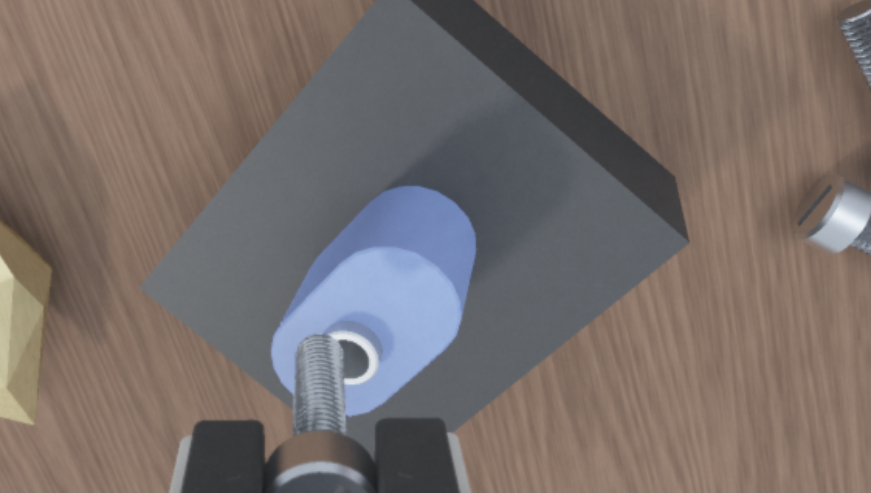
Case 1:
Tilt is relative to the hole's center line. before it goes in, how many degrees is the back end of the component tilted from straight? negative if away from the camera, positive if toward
+9°

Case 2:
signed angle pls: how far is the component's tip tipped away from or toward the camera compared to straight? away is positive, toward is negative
+9°

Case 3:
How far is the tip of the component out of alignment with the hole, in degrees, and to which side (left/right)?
13 degrees, left

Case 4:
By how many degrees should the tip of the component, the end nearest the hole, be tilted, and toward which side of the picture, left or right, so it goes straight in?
13° to the right

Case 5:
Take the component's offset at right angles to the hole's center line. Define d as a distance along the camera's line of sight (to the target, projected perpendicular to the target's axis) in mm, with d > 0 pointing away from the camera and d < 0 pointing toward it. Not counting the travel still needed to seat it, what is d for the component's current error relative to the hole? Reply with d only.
-8.6

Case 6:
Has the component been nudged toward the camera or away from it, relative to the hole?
Toward it

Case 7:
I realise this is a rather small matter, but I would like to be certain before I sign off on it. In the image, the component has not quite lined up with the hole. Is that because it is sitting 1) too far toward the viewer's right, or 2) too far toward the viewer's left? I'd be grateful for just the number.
2
